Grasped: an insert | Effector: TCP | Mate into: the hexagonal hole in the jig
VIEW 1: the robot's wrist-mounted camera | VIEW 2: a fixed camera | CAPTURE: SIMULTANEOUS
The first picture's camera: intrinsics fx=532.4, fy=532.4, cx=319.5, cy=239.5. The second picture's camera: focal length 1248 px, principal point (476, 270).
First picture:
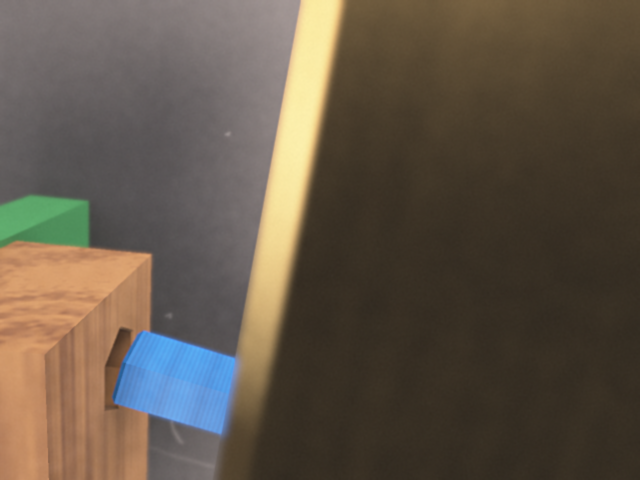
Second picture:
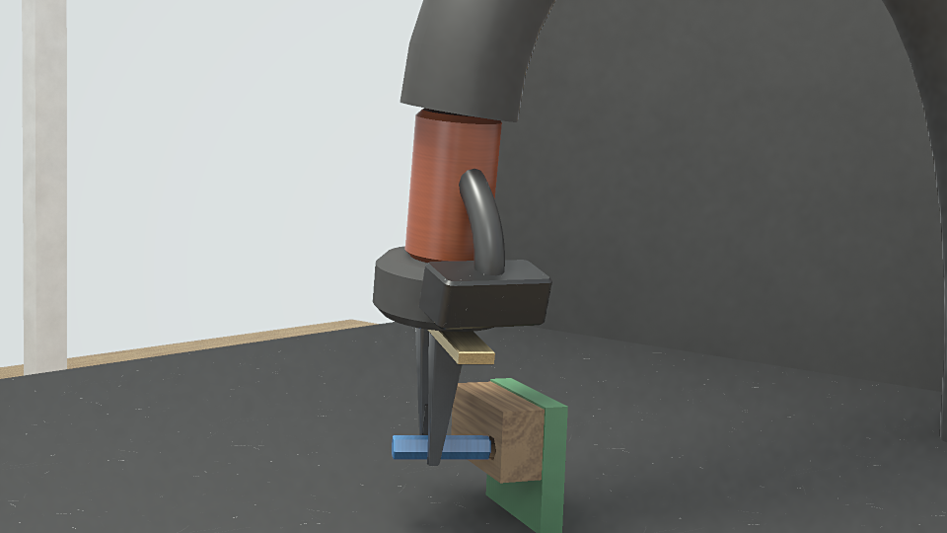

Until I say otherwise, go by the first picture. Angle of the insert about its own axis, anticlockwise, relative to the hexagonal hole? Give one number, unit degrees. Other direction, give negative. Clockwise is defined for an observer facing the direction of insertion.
-6
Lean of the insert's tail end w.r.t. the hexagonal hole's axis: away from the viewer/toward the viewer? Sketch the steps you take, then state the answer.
If it were straight, the insert would be seen about 74° from end-on
It's seen about 80° from end-on
Its tail end leans 80 - 74 = 6° away from the viewer, so its leading end points toward the viewer
=> Away
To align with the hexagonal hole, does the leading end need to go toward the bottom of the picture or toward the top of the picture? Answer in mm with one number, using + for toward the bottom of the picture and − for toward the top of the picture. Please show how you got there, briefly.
Leading end at (127, 366), hexagonal hole at (120, 368)
Gap along the axis ≈ 1.3 mm
Pushed straight in, it lands at (118, 366)
Its miss has a component of 1.9 px toward the top of the picture
Scale that way ≈ 7.05 px/mm
Offset = 1.9 / 7.05 = 0.3 mm
=> +0.3
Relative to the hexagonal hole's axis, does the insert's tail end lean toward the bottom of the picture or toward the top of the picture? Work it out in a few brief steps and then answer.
Leading end at (127, 366)
10 mm back along its center line: (193, 386)
If it were straight, that would be at (195, 373)
The difference has a component of 13.6 px toward the bottom of the picture
At about 7.03 px/mm, that's 13.6 / 7.03 = 1.9 mm
Its tail end leans asin(1.9 / 10) = 11° that way, so its leading end points toward the top of the picture
=> Down
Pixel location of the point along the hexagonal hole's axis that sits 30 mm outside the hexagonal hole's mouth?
(321, 386)
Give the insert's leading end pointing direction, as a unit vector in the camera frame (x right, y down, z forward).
[-0.95, -0.31, -0.07]
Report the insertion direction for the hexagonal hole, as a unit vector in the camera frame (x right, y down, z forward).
[-0.99, -0.10, -0.03]
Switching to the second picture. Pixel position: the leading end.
(489, 447)
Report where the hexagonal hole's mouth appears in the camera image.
(491, 448)
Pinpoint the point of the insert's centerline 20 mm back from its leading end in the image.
(449, 447)
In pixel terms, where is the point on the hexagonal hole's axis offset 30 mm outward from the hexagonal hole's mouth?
(435, 451)
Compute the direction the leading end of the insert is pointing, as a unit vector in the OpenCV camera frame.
[0.99, 0.03, 0.16]
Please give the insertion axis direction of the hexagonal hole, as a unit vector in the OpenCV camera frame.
[0.93, -0.01, 0.37]
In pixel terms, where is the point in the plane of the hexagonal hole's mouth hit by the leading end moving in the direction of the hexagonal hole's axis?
(491, 447)
